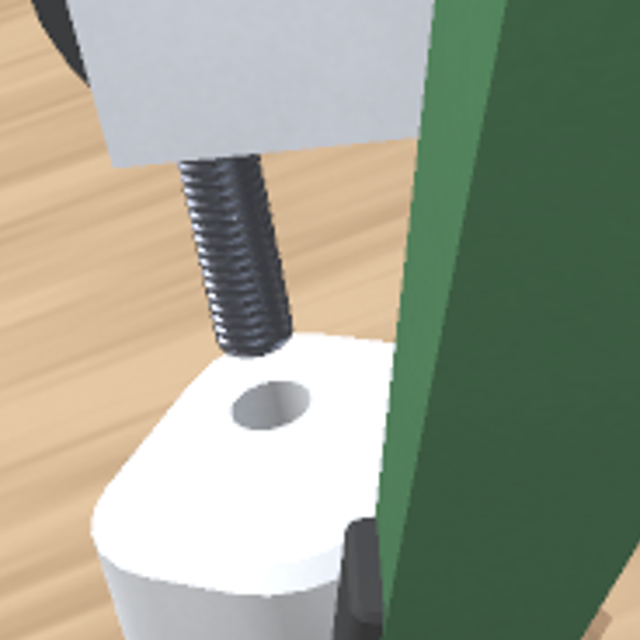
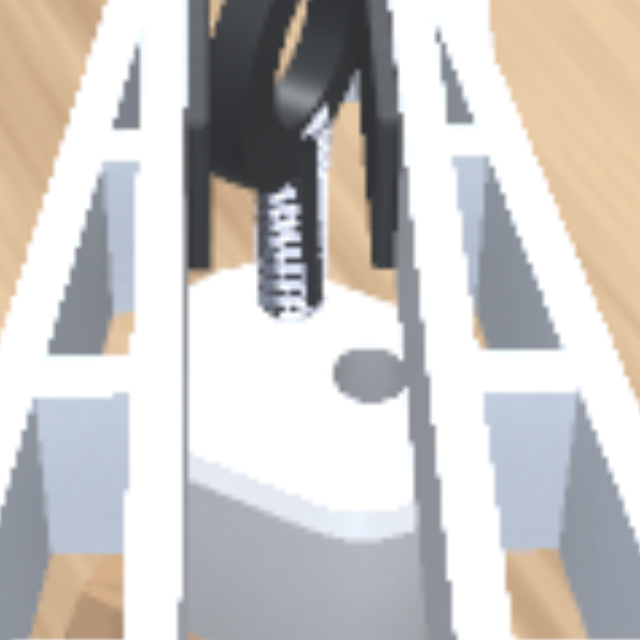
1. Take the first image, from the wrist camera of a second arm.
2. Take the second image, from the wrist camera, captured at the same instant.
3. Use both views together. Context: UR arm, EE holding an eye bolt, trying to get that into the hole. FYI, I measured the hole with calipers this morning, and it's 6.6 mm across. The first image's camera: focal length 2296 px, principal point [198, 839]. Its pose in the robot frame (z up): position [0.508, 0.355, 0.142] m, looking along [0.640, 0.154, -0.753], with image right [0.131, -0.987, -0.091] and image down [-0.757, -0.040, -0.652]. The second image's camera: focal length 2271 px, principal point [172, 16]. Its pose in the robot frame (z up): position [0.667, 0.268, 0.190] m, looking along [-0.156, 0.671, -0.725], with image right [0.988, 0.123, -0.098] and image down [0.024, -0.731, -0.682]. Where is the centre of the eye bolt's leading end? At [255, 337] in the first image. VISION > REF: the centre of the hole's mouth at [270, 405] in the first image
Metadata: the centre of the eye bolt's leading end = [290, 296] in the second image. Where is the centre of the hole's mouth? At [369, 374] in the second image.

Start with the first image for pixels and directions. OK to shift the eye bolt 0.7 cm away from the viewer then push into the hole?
Yes. It's already straight, so go ahead.
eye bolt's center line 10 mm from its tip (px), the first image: [231, 219]
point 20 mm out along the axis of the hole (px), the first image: [218, 184]
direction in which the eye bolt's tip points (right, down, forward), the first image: [0.20, 0.70, 0.69]
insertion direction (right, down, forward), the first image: [0.22, 0.69, 0.69]
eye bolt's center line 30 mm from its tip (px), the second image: [293, 23]
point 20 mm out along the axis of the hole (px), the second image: [376, 208]
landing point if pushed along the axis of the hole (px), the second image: [289, 384]
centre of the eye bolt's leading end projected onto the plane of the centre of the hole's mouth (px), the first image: [283, 454]

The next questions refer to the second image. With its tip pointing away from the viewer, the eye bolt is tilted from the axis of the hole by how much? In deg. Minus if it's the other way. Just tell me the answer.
1
